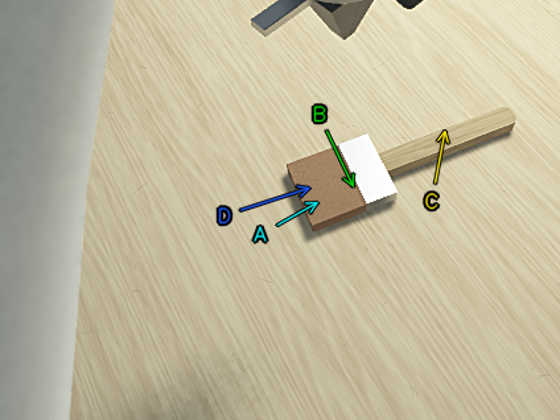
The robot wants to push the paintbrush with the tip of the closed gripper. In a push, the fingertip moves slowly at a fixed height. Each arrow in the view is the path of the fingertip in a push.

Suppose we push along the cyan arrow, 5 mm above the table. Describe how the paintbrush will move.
It slides along with almost no turn.
